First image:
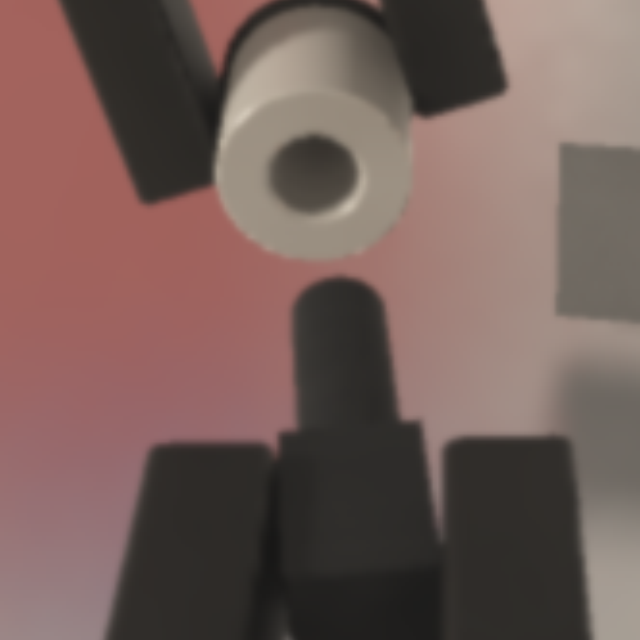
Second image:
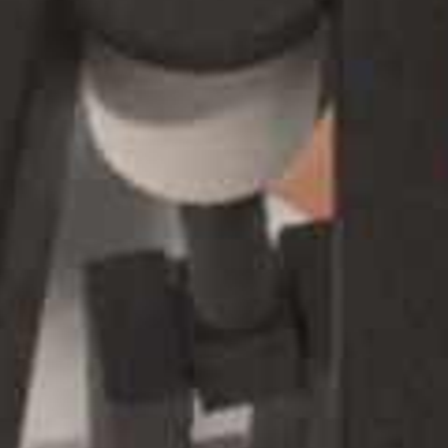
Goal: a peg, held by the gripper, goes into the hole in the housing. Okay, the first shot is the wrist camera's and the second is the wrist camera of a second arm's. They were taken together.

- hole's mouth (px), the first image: [314, 178]
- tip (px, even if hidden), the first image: [337, 309]
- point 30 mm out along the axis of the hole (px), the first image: [307, 303]
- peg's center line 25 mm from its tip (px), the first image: [349, 434]
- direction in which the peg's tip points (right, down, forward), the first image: [-0.07, -0.59, 0.81]
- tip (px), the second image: [219, 176]
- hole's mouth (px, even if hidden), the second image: [202, 104]
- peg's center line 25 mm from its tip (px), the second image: [230, 267]
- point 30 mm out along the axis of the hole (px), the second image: [202, 234]
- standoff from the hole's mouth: 25 mm
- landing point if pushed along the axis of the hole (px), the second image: [221, 66]
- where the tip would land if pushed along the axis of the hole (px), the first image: [341, 207]

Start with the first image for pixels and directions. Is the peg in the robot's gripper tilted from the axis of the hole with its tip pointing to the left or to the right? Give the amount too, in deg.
4 degrees left

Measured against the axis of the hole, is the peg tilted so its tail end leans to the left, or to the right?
right

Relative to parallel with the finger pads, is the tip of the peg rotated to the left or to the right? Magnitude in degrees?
6 degrees left

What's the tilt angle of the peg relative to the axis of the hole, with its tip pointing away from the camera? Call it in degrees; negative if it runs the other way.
0

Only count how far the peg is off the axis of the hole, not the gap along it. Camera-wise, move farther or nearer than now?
Nearer

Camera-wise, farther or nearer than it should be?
Farther
